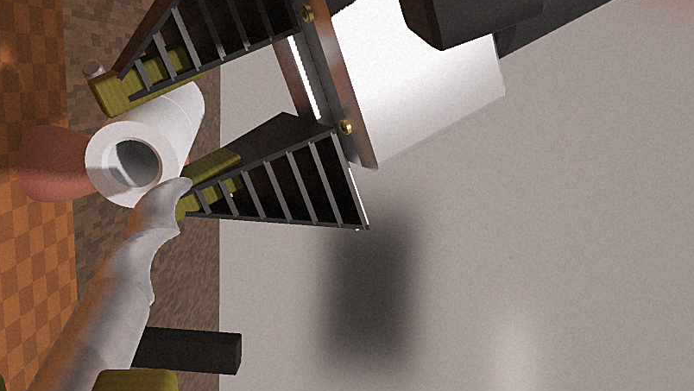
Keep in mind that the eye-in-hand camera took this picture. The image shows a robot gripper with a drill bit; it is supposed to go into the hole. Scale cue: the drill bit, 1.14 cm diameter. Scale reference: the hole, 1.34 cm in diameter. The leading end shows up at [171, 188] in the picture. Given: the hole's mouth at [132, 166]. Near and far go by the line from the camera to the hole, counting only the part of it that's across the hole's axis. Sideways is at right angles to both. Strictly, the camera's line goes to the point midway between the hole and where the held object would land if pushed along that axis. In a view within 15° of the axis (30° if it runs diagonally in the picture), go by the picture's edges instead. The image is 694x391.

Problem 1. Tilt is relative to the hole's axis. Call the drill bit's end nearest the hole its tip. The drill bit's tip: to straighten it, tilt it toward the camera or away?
Toward, by 3°.

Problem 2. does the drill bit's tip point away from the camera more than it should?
yes

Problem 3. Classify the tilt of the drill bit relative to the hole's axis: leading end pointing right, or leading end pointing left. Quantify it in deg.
1 deg right

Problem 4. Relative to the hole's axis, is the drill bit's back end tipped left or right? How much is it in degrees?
1 deg left
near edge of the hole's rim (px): [142, 144]
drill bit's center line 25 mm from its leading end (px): [151, 230]
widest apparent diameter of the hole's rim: 53 px
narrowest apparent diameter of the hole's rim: 46 px
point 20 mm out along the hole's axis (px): [112, 197]

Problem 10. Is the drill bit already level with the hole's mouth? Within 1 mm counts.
no
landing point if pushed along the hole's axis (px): [177, 175]
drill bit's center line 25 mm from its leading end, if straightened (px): [152, 236]
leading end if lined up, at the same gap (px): [123, 179]
